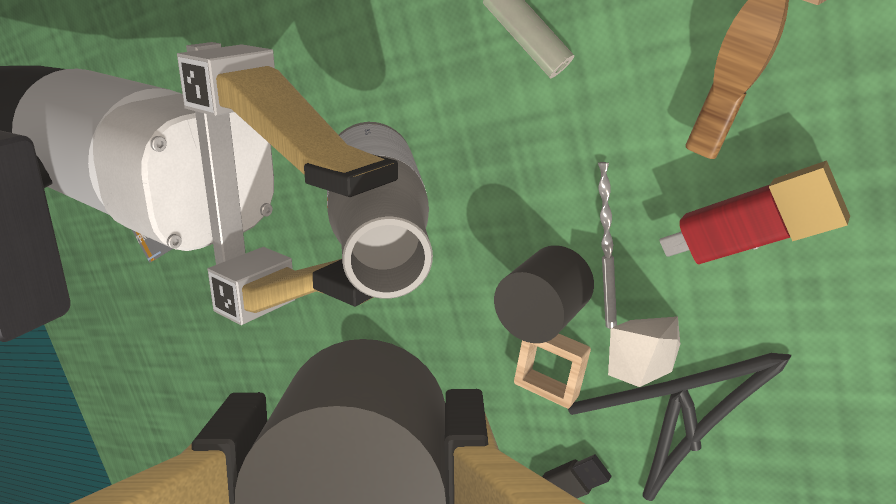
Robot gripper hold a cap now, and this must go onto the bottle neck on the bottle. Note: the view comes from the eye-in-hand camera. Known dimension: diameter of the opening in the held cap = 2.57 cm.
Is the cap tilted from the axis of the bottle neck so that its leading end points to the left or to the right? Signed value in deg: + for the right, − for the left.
8

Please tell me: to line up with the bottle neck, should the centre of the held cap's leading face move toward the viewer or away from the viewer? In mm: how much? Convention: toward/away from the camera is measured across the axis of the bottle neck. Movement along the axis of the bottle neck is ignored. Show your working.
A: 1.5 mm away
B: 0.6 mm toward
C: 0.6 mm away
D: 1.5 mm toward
Leading end at (365, 416), bottle neck at (388, 259)
Gap along the axis ≈ 68.1 mm
Pushed straight on, it lands at (352, 259)
Its miss has a component of 5.1 px toward the viewer
Scale that way ≈ 3.41 px/mm
Offset = 5.1 / 3.41 = 1.5 mm
=> A

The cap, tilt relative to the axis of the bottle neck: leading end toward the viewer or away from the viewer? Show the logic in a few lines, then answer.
Leading end at (365, 416)
20 mm back along its center line: (350, 470)
If it were straight, that would be at (371, 495)
The difference has a component of 25.3 px toward the viewer
At about 5.05 px/mm, that's 25.3 / 5.05 = 5.0 mm
Its back end leans asin(5.0 / 20) = 14° that way, so its leading end points away from the viewer
=> Away
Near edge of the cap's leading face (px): (357, 338)
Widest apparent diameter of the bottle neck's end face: 87 px
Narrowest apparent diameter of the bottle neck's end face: 78 px
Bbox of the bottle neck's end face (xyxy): [344, 219, 430, 297]
